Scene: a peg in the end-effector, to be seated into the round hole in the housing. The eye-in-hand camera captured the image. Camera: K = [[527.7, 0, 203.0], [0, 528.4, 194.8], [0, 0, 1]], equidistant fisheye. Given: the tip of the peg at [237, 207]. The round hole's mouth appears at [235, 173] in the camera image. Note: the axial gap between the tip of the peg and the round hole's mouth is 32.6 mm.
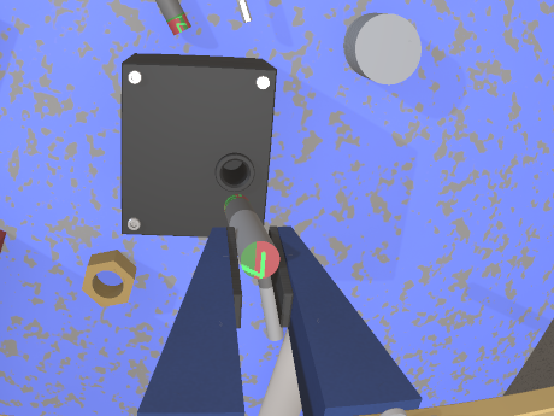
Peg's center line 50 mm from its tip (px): [254, 246]
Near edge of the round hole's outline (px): [232, 161]
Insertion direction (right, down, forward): [-0.02, -0.34, 0.94]
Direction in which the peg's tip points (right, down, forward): [-0.02, -0.18, 0.98]
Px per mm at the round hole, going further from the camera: 2.3
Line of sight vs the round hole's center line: 18.2°
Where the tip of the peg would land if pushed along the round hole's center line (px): [230, 178]
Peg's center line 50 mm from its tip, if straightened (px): [252, 276]
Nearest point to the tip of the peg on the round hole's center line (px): [242, 201]

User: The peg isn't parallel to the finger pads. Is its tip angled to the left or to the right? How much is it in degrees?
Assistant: Left, 0.8°

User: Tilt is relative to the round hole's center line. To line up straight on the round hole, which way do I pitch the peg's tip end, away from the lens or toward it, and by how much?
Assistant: Toward the lens, 9.3°

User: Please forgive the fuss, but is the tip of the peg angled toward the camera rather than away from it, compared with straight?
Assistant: No

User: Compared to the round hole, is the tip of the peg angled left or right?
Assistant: Left.

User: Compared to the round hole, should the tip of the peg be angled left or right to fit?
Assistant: Right.

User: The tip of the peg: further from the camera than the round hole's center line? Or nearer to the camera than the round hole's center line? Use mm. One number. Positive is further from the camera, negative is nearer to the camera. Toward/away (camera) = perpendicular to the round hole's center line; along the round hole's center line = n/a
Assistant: 1
